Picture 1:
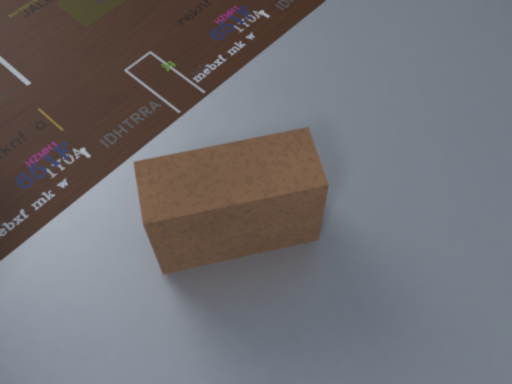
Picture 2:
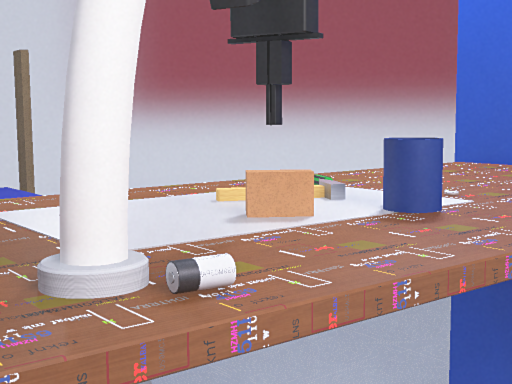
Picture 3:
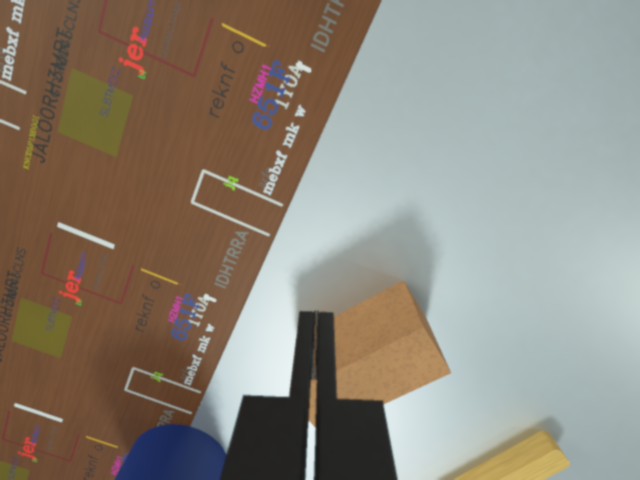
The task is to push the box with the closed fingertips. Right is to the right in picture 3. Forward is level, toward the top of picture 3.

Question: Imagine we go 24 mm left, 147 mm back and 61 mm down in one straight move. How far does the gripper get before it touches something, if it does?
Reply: All the way
